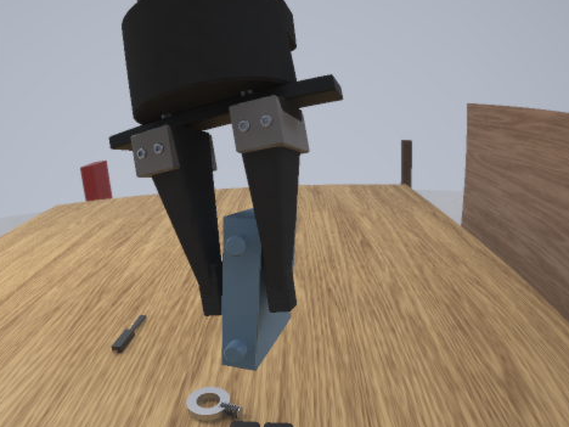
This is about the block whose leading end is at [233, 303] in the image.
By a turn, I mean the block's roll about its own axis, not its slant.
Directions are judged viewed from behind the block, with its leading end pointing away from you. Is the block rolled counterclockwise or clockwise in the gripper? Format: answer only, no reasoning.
counterclockwise
